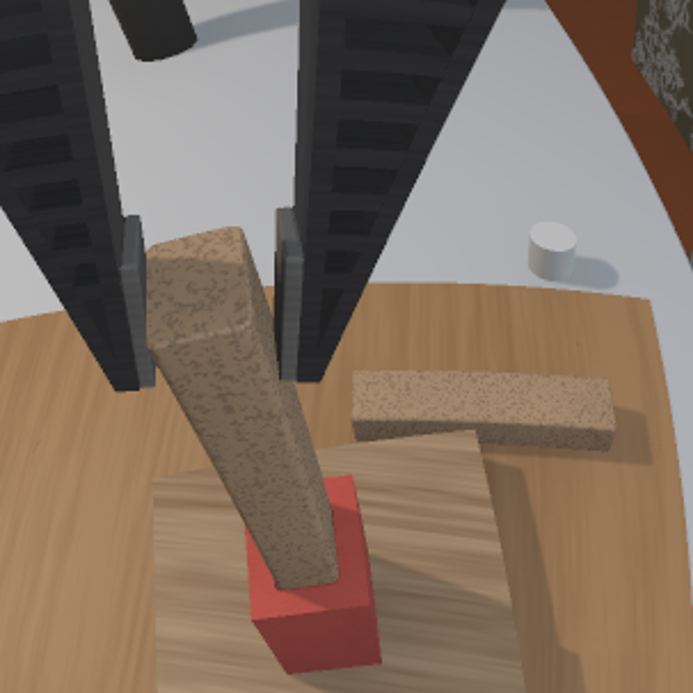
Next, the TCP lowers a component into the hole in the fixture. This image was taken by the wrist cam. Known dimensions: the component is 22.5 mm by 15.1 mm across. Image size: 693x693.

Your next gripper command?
It's lined up and straight, so push it straight in.

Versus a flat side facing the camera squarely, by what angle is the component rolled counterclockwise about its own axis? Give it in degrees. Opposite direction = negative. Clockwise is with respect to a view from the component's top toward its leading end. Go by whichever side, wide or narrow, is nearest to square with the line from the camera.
-13
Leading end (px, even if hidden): [304, 544]
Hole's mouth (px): [303, 544]
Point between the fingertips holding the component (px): [216, 356]
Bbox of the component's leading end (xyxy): [272, 501, 337, 588]
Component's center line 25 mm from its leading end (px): [284, 494]
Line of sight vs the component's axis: 27°
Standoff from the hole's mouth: 0.2 mm
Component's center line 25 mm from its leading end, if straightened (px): [284, 494]
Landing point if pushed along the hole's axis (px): [304, 544]
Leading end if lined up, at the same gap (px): [303, 544]
